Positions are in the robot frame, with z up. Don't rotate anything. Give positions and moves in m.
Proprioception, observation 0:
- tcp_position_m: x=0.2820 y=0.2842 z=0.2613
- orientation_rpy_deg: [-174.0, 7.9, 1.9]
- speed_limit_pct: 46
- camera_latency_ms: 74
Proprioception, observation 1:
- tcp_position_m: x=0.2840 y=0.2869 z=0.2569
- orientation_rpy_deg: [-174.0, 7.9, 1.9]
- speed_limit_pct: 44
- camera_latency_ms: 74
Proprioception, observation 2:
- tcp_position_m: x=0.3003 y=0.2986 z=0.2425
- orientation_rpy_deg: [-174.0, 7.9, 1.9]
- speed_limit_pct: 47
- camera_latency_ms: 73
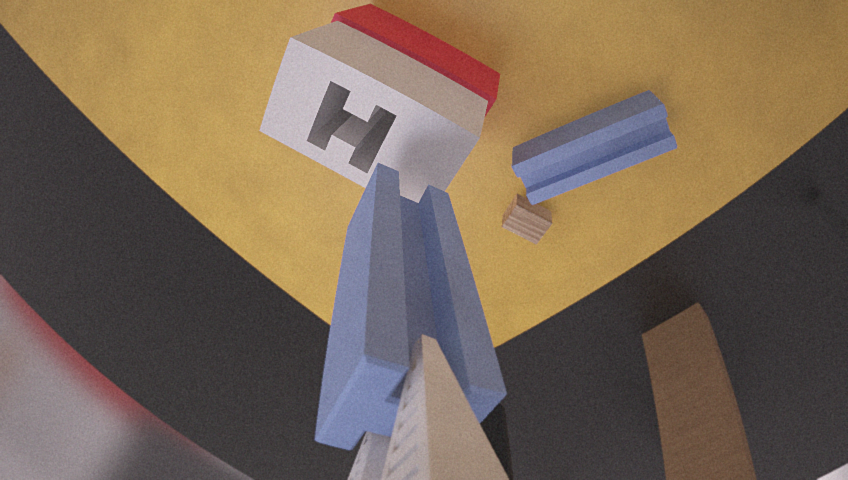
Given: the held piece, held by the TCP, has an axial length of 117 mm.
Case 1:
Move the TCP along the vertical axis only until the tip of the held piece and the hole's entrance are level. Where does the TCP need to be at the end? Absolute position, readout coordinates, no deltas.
x=0.3003 y=0.2986 z=0.2208
